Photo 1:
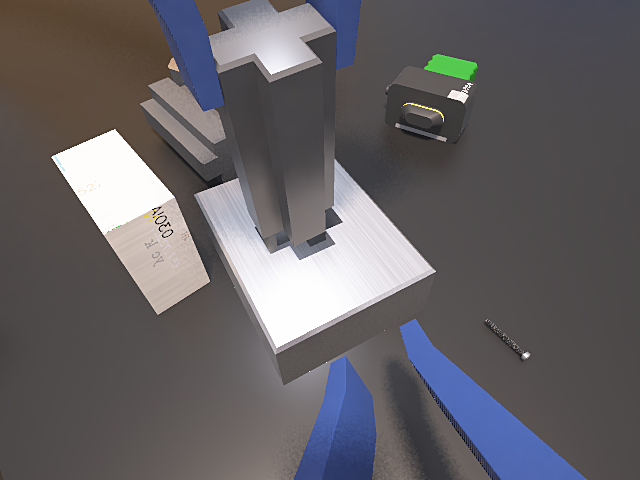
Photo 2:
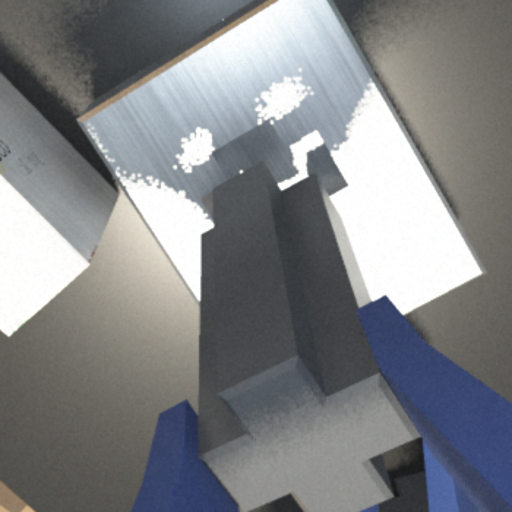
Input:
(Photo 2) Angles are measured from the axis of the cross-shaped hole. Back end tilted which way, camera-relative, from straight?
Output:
Away from the camera.
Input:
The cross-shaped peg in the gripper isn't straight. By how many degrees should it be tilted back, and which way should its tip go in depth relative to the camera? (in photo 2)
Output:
8°, tip away from the camera
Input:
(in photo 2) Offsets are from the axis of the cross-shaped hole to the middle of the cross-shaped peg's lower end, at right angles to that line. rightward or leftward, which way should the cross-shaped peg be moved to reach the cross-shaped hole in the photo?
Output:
rightward
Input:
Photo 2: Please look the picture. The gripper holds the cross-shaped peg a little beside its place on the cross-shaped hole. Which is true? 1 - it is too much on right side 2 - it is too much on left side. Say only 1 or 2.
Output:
2
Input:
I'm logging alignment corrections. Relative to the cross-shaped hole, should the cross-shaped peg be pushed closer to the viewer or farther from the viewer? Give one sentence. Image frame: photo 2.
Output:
It should be pushed closer to the viewer.
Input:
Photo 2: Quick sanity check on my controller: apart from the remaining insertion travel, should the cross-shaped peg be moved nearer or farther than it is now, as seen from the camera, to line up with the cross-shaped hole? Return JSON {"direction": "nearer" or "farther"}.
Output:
{"direction": "nearer"}
